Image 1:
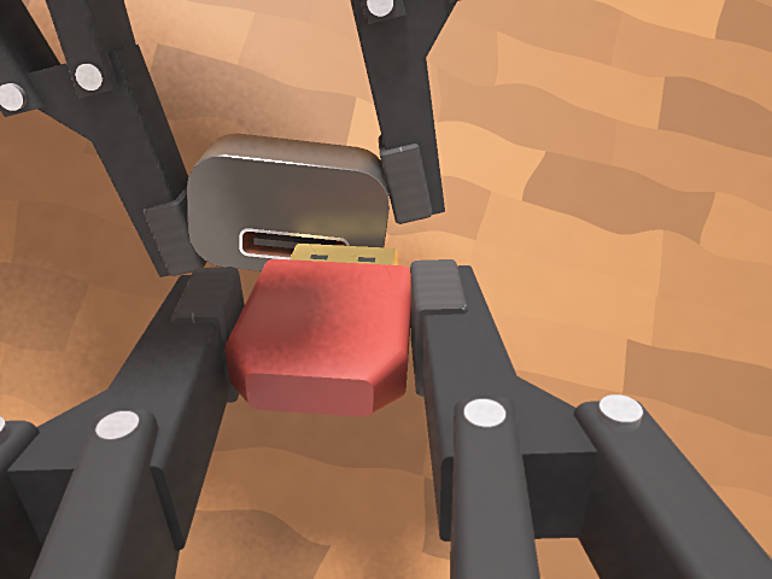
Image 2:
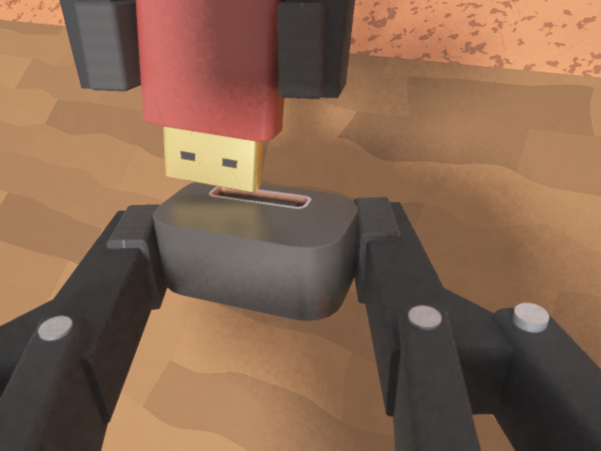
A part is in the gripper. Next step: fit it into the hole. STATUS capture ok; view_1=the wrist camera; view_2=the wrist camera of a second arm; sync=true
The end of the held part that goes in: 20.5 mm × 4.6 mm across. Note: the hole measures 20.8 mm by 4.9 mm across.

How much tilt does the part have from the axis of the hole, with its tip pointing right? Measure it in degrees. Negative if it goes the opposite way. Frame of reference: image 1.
+5.0

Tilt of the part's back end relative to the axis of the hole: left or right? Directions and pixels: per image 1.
left

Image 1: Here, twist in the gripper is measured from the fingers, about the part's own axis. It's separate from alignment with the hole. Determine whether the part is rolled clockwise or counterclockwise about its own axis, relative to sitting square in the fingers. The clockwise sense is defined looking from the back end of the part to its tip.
clockwise

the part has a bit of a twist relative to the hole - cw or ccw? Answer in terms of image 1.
ccw

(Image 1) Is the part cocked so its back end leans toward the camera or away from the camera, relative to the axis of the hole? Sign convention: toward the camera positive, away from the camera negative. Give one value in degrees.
-3.5

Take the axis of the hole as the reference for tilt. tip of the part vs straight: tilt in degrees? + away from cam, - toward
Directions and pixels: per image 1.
-3.5°

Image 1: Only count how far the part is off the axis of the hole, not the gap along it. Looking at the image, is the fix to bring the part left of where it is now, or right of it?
The fix is to bring it left.

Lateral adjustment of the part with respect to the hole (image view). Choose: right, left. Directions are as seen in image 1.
Left

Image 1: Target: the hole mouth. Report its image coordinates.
x=294, y=247

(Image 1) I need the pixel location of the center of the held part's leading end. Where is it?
x=346, y=255

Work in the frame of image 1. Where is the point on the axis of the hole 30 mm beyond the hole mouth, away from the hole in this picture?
x=276, y=323

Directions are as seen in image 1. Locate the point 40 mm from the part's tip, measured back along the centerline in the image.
x=313, y=381

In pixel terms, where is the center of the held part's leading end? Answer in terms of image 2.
x=212, y=181

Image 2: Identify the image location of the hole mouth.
x=259, y=196

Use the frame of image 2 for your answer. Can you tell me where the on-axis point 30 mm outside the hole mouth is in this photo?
x=249, y=44

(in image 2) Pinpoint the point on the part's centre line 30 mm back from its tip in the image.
x=213, y=29

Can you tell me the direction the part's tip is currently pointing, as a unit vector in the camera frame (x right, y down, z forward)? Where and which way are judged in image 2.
[-0.09, 0.87, 0.48]

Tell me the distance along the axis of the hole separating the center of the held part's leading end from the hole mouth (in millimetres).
2.2 mm

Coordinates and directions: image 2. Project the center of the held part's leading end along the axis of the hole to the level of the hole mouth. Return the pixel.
x=213, y=190

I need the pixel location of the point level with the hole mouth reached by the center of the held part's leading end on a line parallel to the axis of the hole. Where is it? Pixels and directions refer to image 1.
x=346, y=251
